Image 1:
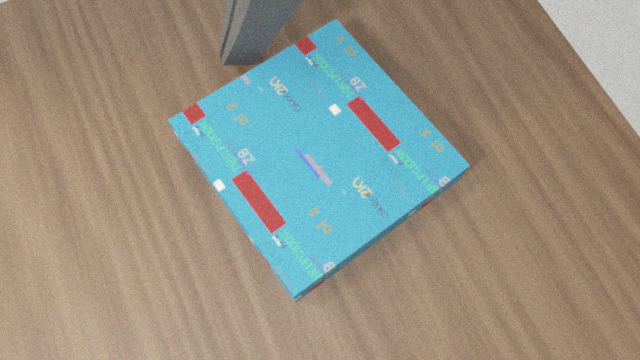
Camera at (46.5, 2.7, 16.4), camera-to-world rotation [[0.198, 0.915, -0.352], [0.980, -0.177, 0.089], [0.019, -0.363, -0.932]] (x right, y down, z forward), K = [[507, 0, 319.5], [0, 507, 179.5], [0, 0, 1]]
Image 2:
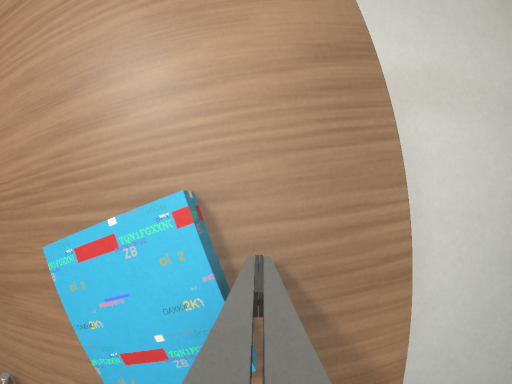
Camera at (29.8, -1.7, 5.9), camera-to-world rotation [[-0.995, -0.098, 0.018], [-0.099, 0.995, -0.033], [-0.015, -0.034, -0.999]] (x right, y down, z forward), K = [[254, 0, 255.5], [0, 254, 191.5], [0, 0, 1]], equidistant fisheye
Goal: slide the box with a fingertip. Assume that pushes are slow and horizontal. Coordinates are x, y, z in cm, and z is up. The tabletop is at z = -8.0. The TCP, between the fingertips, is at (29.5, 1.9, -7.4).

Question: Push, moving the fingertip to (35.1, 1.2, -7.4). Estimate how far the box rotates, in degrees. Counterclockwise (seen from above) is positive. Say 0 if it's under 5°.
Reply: 23
